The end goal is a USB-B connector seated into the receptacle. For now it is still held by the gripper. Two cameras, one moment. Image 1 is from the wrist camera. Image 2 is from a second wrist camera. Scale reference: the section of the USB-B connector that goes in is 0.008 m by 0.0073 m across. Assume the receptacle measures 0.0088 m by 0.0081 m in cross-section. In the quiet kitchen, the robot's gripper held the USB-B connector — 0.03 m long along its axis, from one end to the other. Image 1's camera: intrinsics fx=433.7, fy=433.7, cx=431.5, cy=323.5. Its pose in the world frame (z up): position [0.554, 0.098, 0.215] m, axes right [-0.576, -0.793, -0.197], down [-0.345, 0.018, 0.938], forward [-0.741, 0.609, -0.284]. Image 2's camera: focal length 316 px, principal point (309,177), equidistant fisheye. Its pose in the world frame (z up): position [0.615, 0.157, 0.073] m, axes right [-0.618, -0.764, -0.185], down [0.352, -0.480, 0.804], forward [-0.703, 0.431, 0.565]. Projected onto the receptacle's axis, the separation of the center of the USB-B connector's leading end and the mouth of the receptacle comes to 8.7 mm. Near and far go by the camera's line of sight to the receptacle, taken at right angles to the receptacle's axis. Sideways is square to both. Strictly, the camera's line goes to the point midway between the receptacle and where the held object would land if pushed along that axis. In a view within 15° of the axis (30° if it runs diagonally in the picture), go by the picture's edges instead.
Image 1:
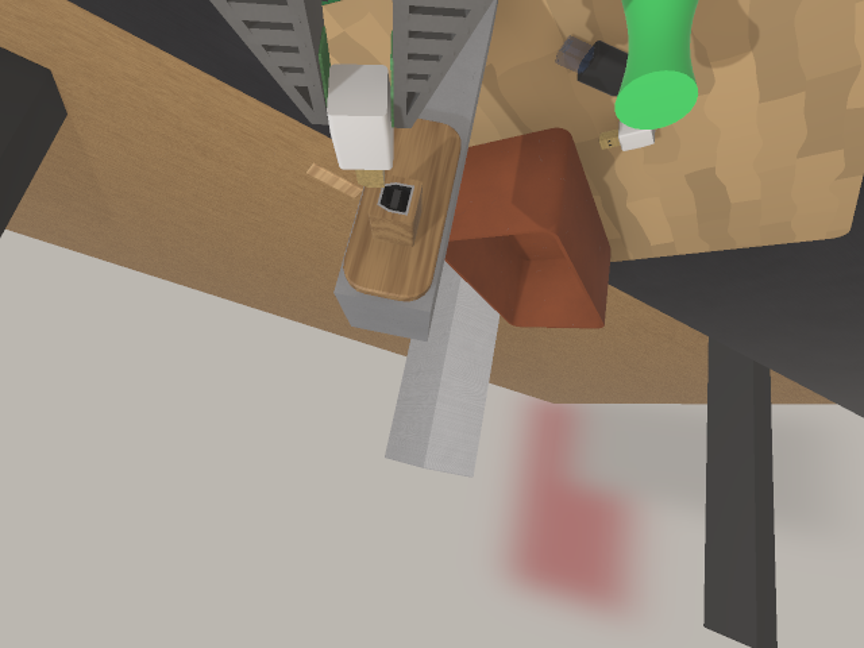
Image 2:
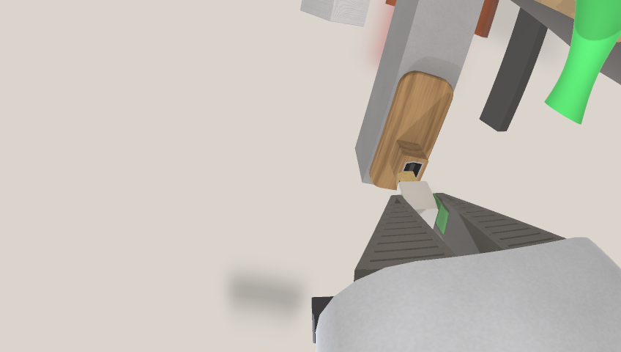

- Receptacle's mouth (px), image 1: (395,197)
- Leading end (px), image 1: (371,175)
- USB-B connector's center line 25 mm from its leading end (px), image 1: (360,107)
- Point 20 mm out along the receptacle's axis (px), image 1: (391,153)
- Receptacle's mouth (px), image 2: (411,169)
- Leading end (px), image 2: (404,178)
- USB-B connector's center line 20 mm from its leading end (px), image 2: (414,205)
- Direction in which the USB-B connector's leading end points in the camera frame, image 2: [0.02, -0.57, 0.82]
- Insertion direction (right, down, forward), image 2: [0.02, -0.57, 0.82]
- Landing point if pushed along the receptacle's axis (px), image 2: (400,167)
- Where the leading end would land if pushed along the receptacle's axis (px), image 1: (374,193)

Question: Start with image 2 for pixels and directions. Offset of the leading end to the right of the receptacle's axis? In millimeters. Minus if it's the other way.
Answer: -4.9

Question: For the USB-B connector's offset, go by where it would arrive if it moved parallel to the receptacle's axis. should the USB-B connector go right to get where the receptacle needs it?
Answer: yes

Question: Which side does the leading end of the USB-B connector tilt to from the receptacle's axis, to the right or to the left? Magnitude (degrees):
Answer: 0 deg

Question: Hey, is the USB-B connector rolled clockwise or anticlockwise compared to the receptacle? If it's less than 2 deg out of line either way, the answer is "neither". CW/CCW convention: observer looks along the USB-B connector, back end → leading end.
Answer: Anticlockwise

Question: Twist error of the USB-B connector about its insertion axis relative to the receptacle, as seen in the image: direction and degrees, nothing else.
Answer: counterclockwise 12°

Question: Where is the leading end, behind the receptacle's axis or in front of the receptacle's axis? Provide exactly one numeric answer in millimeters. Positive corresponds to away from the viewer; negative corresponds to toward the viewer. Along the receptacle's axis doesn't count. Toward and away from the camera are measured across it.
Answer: -4.0

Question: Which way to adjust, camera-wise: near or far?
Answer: Far.

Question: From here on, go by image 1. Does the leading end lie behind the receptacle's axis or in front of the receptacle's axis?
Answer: Behind

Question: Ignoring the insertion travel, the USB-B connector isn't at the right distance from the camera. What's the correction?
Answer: Bring it closer to the camera.

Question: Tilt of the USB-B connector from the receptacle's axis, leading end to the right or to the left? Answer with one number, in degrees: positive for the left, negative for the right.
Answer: 0

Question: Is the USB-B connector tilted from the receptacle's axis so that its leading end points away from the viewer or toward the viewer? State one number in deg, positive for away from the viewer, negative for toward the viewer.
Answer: 0
